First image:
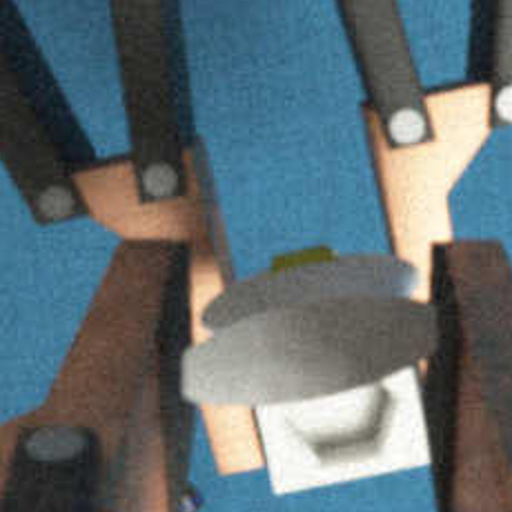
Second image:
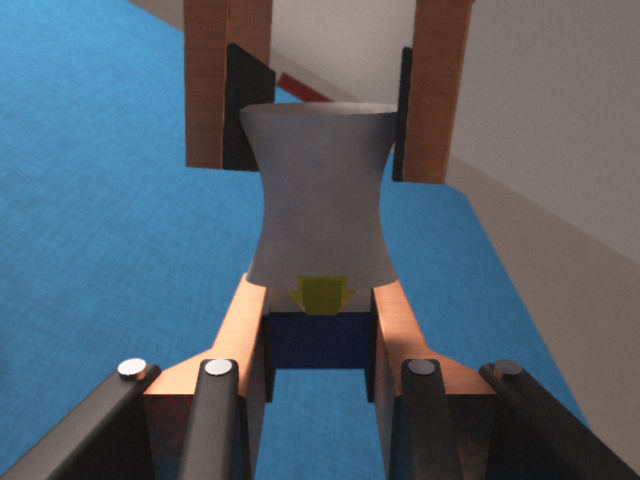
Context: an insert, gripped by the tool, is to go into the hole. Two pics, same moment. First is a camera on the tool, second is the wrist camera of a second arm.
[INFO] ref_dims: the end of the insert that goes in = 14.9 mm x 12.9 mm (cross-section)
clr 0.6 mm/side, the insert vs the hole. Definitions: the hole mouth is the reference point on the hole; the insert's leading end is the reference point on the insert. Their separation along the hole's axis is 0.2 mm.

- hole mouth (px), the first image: [338, 409]
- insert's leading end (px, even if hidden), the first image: [310, 290]
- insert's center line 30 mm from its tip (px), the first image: [310, 333]
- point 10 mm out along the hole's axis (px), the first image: [340, 429]
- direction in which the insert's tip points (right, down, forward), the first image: [0.03, -0.07, 1.00]
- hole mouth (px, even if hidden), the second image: [319, 264]
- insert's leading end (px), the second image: [321, 302]
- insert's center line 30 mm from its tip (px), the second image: [321, 160]
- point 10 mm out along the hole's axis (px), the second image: [319, 224]
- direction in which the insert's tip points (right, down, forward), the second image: [0.00, 0.91, 0.42]
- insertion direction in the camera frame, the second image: [0.00, 0.91, 0.42]
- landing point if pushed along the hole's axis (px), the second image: [321, 303]
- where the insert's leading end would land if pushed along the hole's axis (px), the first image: [310, 290]

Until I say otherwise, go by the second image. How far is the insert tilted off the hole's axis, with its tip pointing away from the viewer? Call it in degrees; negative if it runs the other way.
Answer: 0

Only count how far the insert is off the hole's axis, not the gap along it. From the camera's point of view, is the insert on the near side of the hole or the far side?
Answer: The near side.

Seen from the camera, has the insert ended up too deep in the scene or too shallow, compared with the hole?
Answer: Too shallow
